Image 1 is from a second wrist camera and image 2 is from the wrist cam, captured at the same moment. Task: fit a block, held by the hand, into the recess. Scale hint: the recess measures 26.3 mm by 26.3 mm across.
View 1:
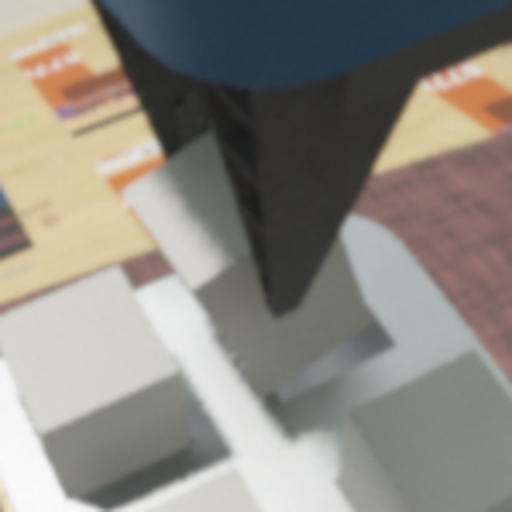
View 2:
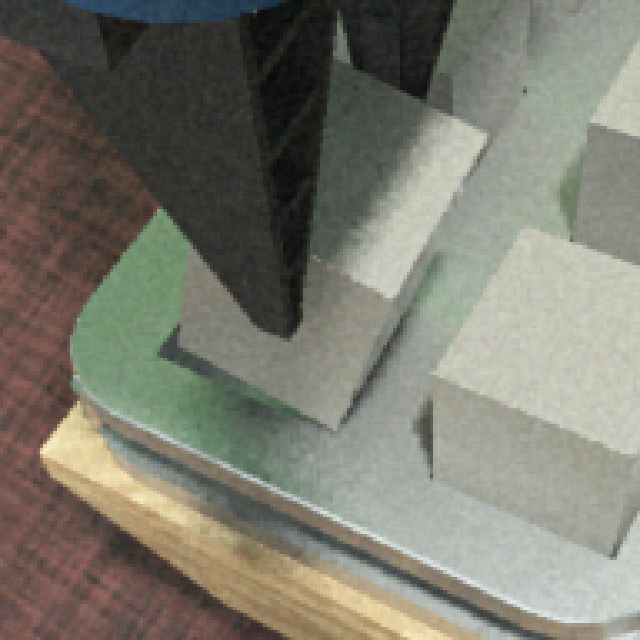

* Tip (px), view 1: [283, 315]
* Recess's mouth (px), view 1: [307, 324]
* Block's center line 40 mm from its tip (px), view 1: [221, 197]
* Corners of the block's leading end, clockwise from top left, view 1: [199, 308], [301, 237], [372, 322], [263, 399]
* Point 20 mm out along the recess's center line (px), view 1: [310, 261]
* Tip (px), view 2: [298, 318]
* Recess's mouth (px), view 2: [276, 322]
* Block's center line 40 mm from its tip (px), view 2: [343, 168]
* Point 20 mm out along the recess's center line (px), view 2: [260, 236]
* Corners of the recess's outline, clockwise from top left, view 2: [246, 230], [396, 289], [308, 423], [154, 355]
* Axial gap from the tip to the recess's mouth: 5 mm
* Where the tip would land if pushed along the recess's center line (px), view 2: [301, 339]
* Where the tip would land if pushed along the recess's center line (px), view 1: [283, 330]

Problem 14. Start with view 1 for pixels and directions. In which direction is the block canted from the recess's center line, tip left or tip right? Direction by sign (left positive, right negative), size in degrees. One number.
-15

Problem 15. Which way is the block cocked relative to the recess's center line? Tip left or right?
Right

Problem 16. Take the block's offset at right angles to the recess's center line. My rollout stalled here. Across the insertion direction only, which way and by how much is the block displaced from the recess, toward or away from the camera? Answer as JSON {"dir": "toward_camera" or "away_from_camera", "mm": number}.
{"dir": "toward_camera", "mm": 2}

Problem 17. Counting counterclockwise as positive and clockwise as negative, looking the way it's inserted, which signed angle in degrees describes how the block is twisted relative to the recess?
2°

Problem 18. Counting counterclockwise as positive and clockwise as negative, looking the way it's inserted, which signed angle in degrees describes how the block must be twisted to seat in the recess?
-2°

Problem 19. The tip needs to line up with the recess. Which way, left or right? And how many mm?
Right, 5 mm

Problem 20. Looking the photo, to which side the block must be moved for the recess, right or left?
Right

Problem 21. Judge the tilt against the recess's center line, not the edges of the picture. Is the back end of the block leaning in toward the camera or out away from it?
toward

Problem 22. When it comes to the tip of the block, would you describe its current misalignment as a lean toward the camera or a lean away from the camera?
Away
